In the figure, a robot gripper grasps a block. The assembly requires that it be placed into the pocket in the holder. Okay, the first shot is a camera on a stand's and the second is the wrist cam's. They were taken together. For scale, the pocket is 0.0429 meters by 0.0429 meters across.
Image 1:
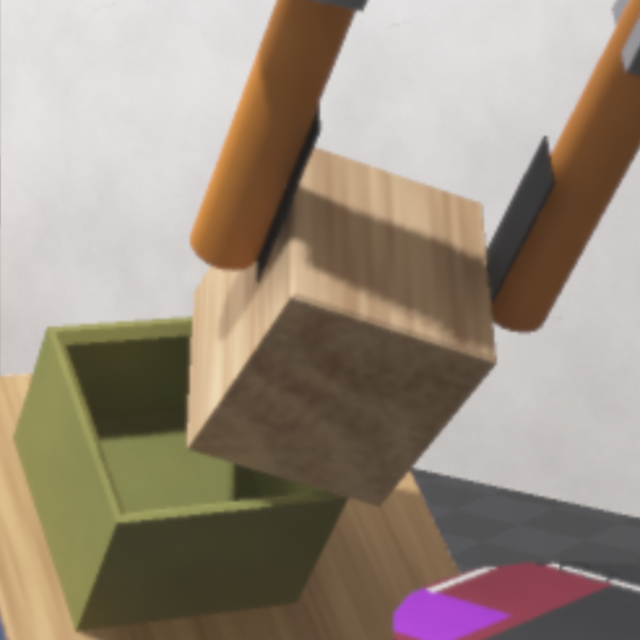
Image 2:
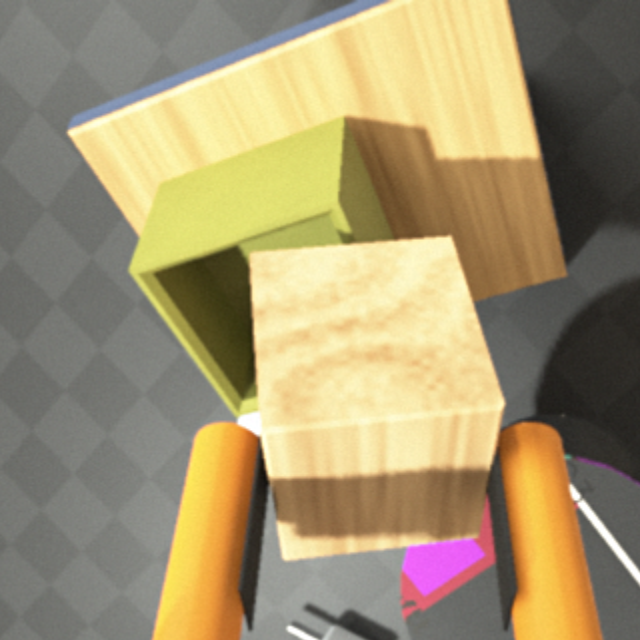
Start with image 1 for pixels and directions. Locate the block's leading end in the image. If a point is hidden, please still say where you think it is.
(282, 399)

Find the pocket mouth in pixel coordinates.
(195, 410)

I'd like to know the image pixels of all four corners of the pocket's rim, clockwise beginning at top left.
(67, 338), (256, 324), (327, 485), (127, 506)

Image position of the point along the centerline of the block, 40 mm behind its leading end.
(370, 276)

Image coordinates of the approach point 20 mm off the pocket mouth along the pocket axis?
(221, 345)

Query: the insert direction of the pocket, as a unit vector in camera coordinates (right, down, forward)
[-0.22, 0.71, 0.67]

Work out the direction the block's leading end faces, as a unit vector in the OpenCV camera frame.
[-0.36, 0.65, 0.67]

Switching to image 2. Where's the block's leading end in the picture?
(353, 319)

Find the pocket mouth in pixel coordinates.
(280, 324)

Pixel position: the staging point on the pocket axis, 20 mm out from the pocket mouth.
(272, 383)

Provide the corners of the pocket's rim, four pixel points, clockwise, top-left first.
(150, 278), (328, 220), (396, 365), (241, 406)

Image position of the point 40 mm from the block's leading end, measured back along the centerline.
(377, 455)

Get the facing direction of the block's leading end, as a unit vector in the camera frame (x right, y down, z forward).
[-0.14, -0.79, 0.60]

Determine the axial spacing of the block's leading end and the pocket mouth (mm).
3.7 mm

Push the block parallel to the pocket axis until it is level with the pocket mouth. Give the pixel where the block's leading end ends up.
(353, 309)

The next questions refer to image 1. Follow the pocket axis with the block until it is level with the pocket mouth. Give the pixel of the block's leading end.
(277, 410)

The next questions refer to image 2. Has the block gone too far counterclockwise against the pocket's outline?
No

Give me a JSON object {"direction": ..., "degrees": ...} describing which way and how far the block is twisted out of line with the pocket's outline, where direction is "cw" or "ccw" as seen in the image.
{"direction": "cw", "degrees": 20}

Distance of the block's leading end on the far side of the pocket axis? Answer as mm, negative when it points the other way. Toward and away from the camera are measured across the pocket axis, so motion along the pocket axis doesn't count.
-6.7

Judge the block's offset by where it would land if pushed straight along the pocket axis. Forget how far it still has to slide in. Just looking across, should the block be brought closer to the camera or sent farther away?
farther away

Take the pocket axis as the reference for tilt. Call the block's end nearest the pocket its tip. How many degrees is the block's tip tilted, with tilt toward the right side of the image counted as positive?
-9°

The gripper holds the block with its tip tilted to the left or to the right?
The tip is tilted to the left.

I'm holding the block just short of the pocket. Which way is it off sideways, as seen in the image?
Right.

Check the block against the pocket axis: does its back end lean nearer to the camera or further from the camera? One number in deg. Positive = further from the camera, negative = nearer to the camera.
1

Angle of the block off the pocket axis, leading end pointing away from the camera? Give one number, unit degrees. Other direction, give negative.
-1

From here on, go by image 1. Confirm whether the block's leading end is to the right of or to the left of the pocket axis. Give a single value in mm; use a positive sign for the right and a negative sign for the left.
15.4

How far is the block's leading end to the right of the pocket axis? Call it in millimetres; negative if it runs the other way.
15.4
